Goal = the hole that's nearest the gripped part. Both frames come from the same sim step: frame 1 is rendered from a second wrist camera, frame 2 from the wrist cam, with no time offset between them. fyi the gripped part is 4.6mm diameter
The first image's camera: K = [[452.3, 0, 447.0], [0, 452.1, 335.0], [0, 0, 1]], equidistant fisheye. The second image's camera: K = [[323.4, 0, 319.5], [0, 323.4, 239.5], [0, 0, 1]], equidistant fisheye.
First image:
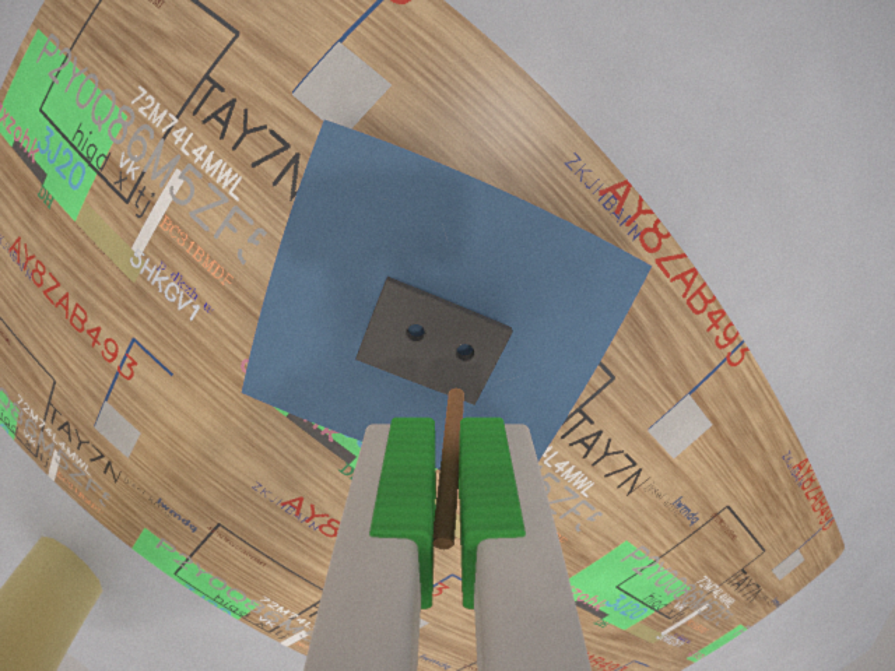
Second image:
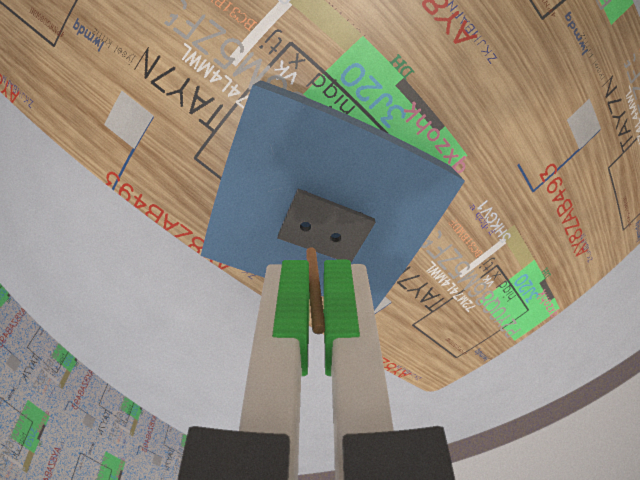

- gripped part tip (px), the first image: (456, 394)
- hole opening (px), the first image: (465, 352)
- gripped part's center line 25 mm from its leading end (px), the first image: (451, 452)
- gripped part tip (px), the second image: (311, 251)
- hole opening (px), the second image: (305, 227)
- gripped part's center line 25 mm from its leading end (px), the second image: (314, 282)
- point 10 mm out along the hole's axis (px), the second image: (304, 237)
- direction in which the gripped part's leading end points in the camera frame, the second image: [-0.07, -0.47, 0.88]
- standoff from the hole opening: 25 mm
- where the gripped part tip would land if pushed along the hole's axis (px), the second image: (311, 223)
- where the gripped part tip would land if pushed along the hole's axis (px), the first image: (455, 358)

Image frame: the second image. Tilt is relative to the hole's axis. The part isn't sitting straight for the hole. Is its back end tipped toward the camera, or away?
Toward

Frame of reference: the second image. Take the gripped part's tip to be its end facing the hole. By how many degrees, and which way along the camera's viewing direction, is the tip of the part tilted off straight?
6° away from the camera

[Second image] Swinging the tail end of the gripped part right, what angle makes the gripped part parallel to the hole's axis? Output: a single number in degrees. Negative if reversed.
-3

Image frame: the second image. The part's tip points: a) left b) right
a

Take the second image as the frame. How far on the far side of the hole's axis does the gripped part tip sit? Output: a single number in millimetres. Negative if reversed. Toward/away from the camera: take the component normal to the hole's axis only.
-2

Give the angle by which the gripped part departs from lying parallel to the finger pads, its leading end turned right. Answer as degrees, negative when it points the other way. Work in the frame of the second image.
-4

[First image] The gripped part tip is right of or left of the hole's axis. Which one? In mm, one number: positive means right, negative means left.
-4
